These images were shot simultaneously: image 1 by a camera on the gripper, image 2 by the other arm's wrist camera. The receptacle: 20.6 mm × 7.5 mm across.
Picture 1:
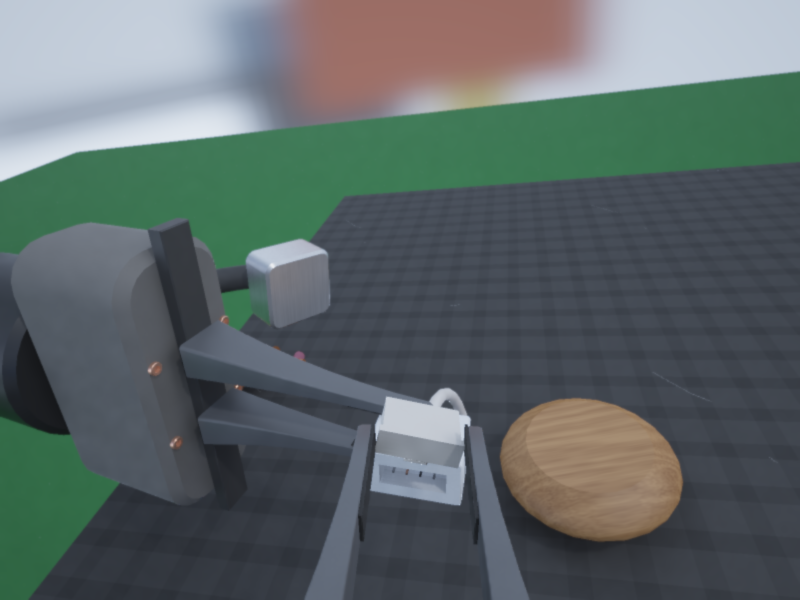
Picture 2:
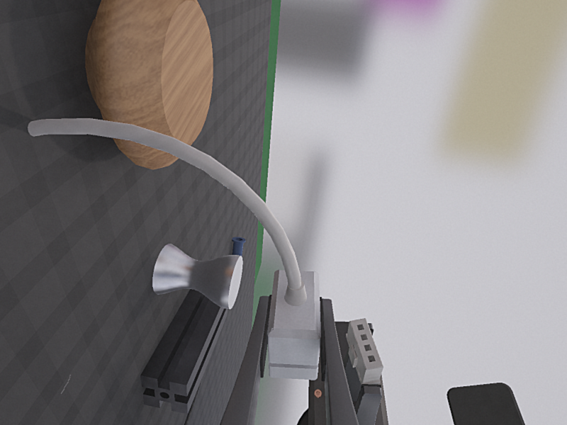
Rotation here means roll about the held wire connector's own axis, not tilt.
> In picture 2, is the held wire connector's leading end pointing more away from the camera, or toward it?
Toward

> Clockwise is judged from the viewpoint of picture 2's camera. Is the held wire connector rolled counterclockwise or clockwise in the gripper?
Counterclockwise

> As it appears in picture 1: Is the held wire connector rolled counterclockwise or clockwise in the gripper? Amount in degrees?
Clockwise, 13 degrees

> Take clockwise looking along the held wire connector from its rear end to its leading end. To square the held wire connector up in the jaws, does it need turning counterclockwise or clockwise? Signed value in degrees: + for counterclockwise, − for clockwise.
+13
